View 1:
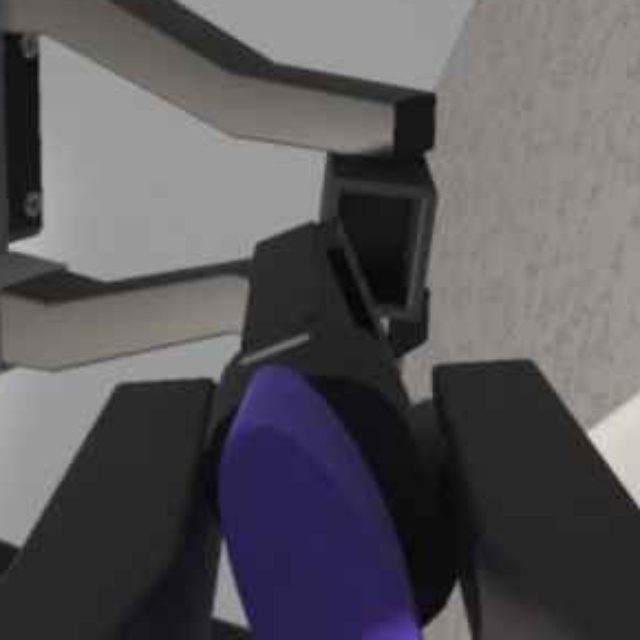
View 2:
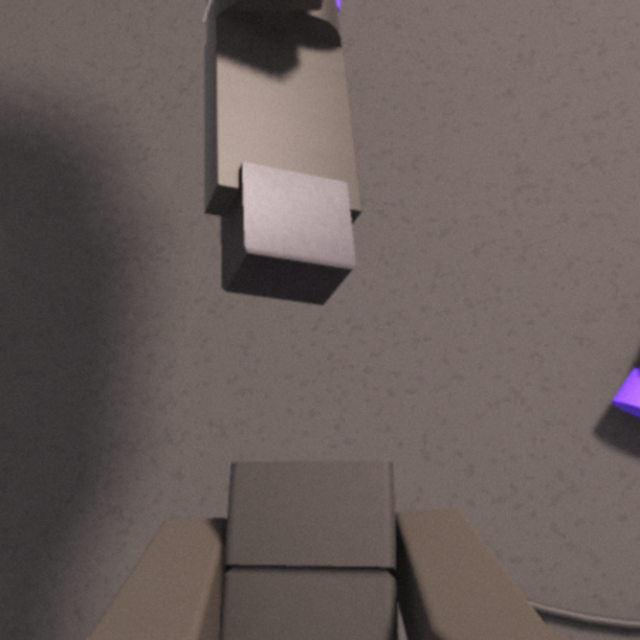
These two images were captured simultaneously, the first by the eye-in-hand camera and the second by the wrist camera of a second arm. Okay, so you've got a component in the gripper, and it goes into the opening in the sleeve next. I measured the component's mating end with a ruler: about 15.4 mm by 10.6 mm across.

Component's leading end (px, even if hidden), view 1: (320, 288)
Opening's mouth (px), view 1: (376, 250)
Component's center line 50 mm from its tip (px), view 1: (329, 481)
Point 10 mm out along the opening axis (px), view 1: (379, 277)
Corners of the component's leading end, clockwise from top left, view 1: (257, 248), (336, 217), (383, 328), (304, 358)
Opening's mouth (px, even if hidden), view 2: (316, 478)
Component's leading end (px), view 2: (287, 280)
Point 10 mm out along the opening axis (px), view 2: (317, 406)
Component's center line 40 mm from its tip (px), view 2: (275, 64)
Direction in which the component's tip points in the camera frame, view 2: [0.05, 0.89, -0.45]
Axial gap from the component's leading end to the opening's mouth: 25 mm
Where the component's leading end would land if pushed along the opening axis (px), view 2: (280, 459)
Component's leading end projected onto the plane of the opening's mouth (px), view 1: (319, 220)
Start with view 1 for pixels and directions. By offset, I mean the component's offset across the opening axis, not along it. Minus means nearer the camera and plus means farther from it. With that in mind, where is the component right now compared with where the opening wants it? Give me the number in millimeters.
-5 mm
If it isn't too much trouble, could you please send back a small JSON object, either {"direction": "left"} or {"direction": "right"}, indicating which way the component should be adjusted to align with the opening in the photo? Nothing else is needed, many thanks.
{"direction": "right"}
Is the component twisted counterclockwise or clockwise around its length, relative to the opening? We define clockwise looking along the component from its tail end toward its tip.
Counterclockwise
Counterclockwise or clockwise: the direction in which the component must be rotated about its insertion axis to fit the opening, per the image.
clockwise
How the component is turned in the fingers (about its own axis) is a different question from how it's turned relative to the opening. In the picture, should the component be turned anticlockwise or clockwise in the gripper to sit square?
clockwise
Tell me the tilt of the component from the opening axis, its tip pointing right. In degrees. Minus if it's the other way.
-1
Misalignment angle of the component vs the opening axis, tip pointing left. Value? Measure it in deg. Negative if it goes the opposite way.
1
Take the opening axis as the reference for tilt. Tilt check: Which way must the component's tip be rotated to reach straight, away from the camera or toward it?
The tip must be rotated 5° toward the camera.
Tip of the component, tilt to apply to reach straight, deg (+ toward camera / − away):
5°
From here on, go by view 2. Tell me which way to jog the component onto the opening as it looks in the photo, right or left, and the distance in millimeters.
Right, 5 millimeters
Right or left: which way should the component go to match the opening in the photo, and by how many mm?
Right, 5 mm
